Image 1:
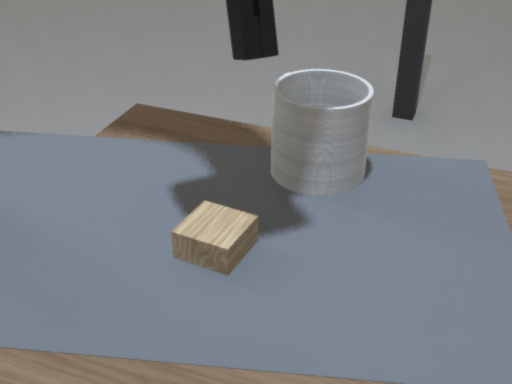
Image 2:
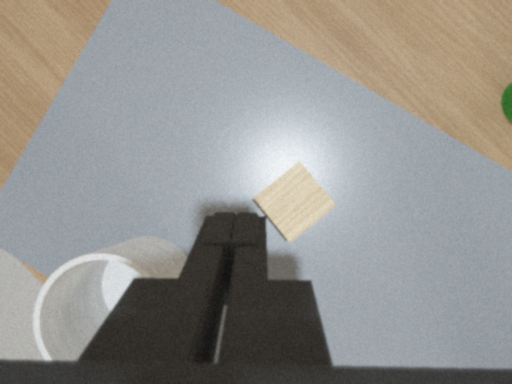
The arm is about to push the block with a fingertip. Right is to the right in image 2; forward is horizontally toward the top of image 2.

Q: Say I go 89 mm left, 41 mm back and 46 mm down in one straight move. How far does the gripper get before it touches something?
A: All the way
